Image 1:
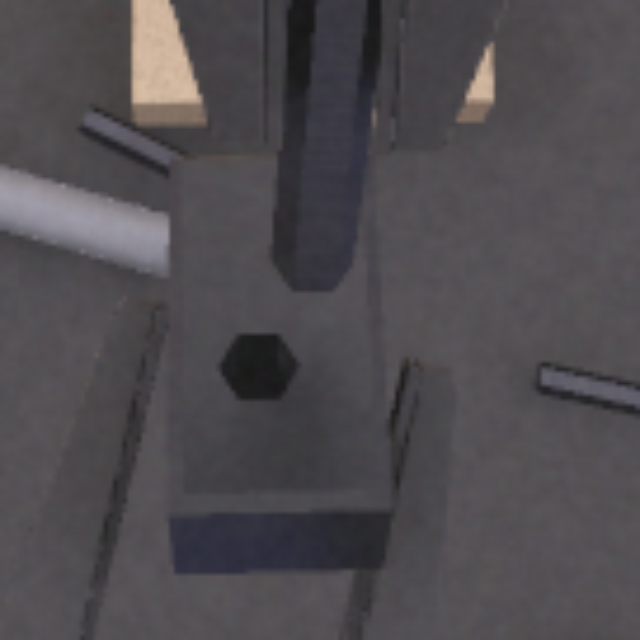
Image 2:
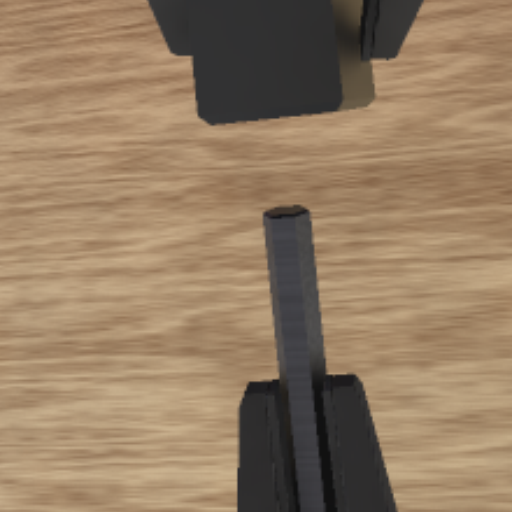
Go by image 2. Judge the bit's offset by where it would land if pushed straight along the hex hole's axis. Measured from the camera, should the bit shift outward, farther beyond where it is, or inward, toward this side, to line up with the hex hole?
Inward
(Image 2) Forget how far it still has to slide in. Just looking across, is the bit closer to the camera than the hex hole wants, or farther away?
farther away
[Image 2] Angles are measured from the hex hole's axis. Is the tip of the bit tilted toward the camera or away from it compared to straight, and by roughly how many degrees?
Toward the camera, 8°
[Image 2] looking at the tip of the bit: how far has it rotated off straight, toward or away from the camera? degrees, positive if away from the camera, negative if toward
-8°
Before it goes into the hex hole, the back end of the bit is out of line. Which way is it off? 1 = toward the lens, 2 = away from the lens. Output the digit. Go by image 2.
2
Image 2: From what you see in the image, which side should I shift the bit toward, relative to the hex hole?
The right
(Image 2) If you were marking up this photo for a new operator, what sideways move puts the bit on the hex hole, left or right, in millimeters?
Right, 3.3 mm
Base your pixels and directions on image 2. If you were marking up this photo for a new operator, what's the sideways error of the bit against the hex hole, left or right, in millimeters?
Left, 3.3 mm
